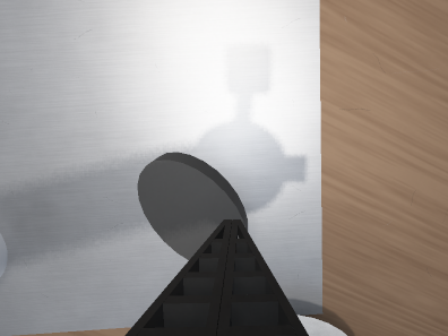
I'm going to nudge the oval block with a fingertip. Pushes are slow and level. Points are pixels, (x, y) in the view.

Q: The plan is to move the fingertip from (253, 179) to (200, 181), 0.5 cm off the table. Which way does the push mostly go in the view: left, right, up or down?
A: left

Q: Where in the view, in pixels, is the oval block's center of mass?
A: (197, 209)

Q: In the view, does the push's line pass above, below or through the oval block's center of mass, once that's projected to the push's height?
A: Above it

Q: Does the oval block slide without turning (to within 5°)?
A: No
